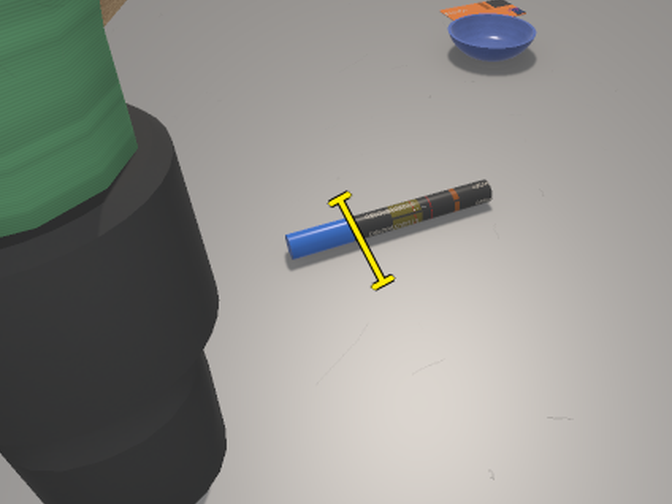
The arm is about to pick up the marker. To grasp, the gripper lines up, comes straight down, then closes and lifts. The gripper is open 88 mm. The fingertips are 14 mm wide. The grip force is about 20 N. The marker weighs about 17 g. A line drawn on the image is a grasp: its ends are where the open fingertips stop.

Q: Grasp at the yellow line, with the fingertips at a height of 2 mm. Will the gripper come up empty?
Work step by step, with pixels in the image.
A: Open fingertips: (339, 199) and (383, 282)
Way in: clear.
The fingers overlap it by 14 mm from their tips.
Width at the pads: 16 mm
Once gripped, the pads press on it head-on.
Weight: about 17 g
Center of mass: (393, 217), 27 mm horizontally from the middle of where it's gripped
The pads can hold that.
Answer: No
